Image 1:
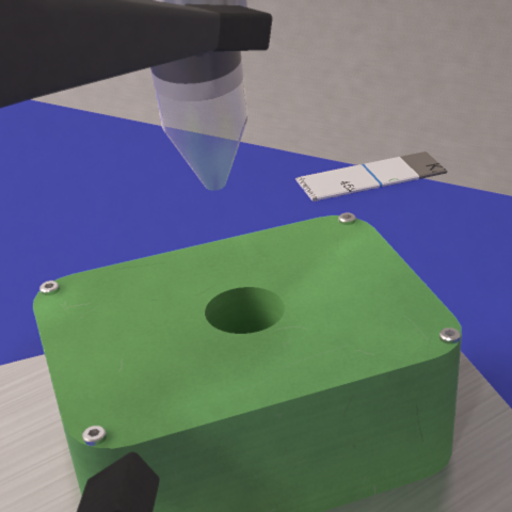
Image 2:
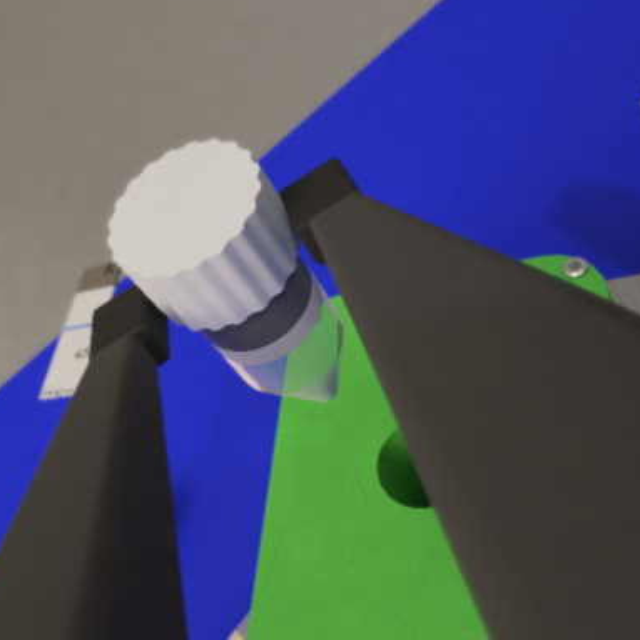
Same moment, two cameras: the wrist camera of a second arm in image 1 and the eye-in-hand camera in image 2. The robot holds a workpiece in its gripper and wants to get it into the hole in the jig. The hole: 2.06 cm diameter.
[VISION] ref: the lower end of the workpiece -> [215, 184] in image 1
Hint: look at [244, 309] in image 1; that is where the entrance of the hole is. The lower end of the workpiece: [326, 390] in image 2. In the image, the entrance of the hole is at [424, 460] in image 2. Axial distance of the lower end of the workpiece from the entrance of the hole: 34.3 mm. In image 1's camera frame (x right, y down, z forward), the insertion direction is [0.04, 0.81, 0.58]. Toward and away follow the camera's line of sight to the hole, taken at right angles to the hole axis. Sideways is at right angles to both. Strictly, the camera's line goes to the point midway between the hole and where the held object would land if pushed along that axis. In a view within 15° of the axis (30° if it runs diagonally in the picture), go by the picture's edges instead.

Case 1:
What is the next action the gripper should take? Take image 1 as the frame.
Tilt the workpiece's upper end 3 degrees to the right and 6 degrees further from the camera, pivoting on its lower end. Shift the workpiece 0.43 cm to the right and 0.42 cm nearer to the camera. Then push it straight in.
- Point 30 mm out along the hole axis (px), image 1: [235, 207]
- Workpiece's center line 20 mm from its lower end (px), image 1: [203, 110]
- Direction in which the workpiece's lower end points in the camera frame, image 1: [0.07, 0.75, 0.66]
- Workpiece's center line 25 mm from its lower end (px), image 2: [270, 319]
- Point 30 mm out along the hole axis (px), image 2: [363, 384]
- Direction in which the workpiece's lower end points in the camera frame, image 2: [0.49, 0.57, 0.65]
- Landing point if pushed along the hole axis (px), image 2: [399, 476]
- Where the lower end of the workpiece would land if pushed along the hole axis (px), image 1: [227, 301]
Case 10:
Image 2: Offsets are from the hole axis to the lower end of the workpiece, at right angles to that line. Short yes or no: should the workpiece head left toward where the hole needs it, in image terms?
No
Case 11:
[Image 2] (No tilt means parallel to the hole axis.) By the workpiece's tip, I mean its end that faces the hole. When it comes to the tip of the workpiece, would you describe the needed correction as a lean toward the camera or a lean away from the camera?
Toward
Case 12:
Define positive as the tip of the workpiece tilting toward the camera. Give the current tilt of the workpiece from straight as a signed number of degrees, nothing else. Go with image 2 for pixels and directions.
-6
